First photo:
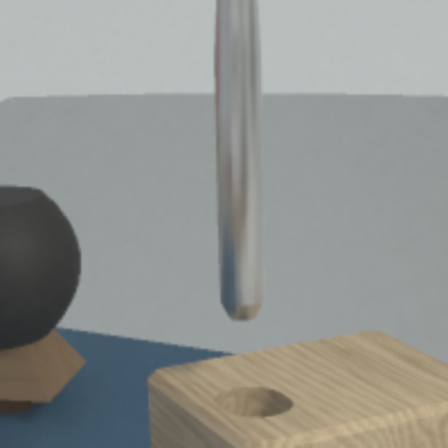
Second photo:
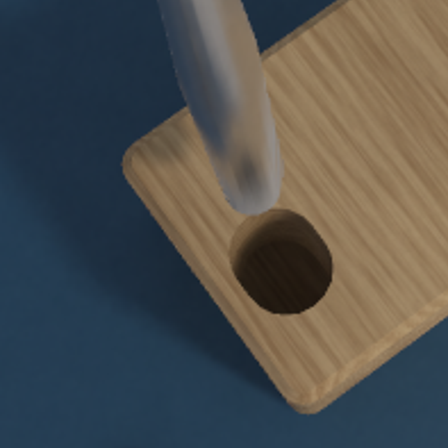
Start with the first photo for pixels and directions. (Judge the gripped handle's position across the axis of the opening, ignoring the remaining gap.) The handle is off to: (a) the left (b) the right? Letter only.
a

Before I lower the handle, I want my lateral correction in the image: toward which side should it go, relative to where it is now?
The right.

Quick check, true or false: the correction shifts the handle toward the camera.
True

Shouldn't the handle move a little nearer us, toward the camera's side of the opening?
Yes

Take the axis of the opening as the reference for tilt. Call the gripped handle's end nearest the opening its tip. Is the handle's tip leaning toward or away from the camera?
It's leaning toward the camera.

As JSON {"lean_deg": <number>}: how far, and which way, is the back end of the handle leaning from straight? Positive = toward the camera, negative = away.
{"lean_deg": -4}
